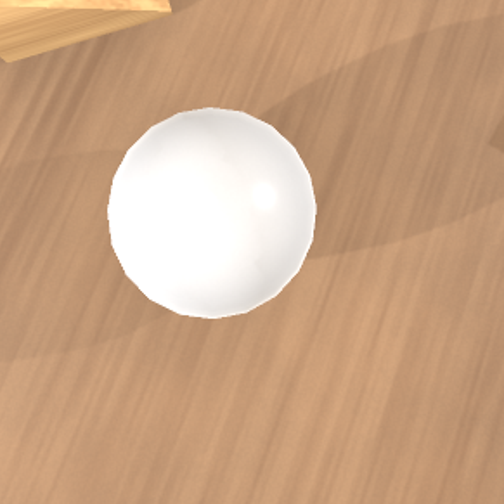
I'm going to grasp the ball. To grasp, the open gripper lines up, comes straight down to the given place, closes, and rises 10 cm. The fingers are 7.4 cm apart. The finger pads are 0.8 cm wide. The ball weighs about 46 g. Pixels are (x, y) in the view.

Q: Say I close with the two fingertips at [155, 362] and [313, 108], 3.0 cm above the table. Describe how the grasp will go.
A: It's held firmly, and lifts cleanly.
